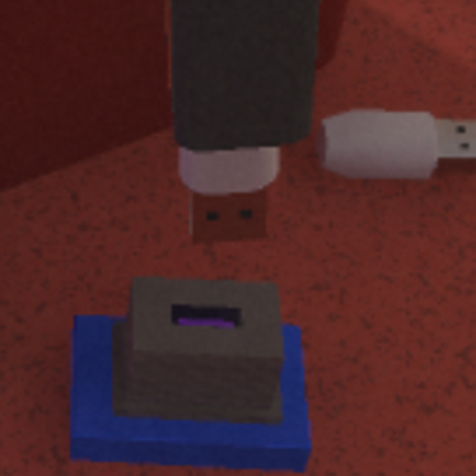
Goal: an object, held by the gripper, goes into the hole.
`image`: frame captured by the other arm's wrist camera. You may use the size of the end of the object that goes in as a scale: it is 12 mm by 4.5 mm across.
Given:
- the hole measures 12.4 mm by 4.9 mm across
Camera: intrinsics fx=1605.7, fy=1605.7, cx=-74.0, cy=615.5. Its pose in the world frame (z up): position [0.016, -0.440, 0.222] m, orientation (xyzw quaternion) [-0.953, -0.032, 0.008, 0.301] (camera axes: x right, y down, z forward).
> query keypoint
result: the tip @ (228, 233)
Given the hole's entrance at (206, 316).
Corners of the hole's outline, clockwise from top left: (170, 304), (241, 307), (243, 327), (171, 324)
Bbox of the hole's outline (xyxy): [170, 304, 243, 327]
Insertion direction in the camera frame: [0.00, 0.57, 0.82]
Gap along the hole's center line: 18.8 mm
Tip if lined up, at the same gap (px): (223, 233)
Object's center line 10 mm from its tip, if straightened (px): (238, 186)
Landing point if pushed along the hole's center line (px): (211, 316)
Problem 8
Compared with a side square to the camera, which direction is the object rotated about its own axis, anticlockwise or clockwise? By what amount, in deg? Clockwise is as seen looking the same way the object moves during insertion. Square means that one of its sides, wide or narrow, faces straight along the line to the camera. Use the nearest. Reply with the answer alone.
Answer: 4° anticlockwise
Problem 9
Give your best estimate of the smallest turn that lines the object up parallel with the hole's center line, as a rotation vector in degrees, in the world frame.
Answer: [2, 8, 0]
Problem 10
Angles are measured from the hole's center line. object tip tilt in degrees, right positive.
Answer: 8
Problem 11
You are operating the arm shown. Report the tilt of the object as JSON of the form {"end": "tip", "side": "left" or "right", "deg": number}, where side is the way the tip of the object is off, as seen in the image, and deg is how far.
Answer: {"end": "tip", "side": "right", "deg": 8}
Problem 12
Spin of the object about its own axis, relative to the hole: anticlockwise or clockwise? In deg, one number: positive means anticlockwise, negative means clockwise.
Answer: 1
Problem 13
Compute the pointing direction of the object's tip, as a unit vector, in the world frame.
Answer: [0.14, -0.04, -0.99]
